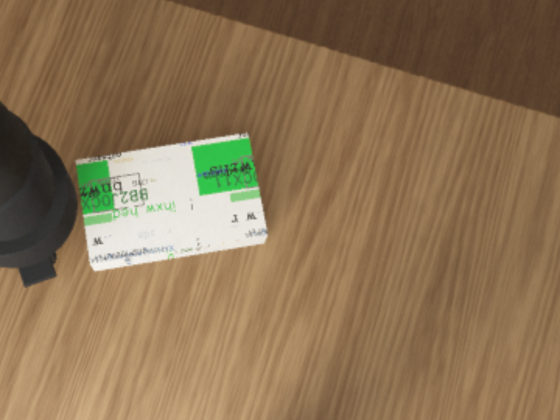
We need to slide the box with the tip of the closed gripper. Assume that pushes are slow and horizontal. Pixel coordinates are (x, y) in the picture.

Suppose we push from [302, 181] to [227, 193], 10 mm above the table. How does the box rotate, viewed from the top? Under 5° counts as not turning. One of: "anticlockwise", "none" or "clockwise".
none
